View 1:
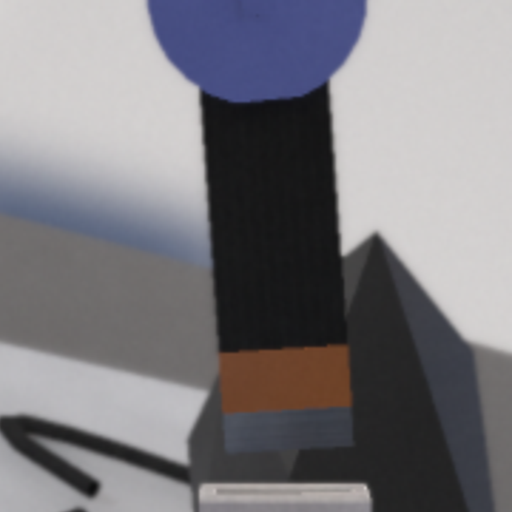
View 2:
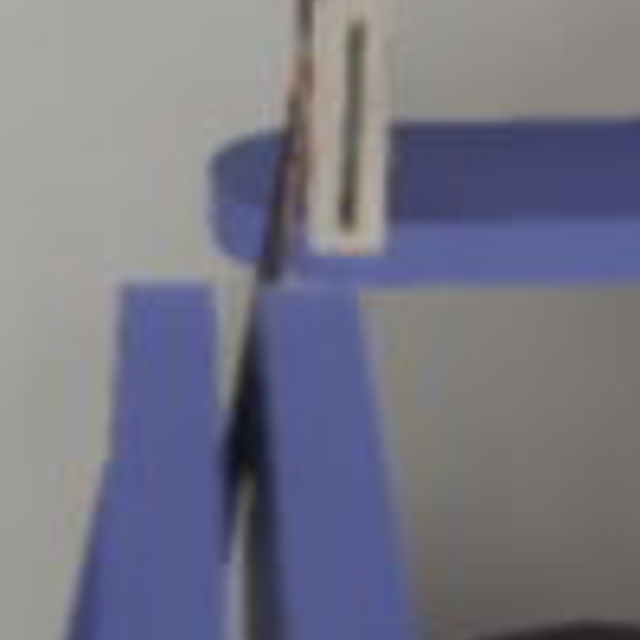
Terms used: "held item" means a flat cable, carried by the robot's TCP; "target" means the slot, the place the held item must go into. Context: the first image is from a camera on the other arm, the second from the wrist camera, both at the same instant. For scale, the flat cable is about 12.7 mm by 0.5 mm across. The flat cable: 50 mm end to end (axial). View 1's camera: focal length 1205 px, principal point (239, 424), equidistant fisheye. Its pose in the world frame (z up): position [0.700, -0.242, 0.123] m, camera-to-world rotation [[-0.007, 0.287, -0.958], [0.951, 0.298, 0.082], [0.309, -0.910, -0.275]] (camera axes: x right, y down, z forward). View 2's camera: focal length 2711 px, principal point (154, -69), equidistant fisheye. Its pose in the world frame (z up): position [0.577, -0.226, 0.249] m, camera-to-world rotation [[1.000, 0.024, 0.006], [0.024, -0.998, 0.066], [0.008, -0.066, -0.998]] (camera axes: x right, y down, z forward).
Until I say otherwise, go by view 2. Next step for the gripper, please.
Tilt the flat cable's rear end 8° right and 3° towards the camera, pivoting on its tip. Roll it 4° counterclockwise, as seen from its rear end. Shift the flat cable 3.3 mm right and 1.3 mm away from the camera. Then guide it straight in.
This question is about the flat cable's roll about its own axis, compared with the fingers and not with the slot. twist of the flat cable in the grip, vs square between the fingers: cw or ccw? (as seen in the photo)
cw
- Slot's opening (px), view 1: (284, 489)
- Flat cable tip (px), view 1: (289, 449)
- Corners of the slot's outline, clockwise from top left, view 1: (216, 488), (351, 488), (352, 491), (216, 491)
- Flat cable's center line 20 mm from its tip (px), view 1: (275, 246)
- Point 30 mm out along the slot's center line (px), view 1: (287, 177)
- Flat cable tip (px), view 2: (296, 132)
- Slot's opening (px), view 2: (352, 127)
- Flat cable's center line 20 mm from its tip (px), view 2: (269, 277)
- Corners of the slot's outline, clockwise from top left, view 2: (348, 22), (364, 22), (356, 229), (339, 229)
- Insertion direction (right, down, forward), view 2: [0.00, -0.25, 0.97]
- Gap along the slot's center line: 3.0 mm
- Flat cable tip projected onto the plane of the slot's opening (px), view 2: (294, 116)
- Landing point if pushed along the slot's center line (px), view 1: (289, 477)
